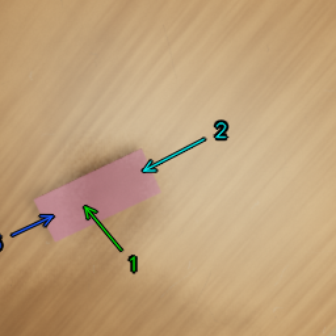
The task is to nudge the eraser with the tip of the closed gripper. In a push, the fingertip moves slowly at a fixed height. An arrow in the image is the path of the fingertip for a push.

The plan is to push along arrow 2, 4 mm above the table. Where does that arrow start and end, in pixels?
From (204, 139) to (143, 170)

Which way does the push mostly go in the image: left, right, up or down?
left

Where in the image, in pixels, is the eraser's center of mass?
(98, 195)

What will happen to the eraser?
It slides along with almost no turn.
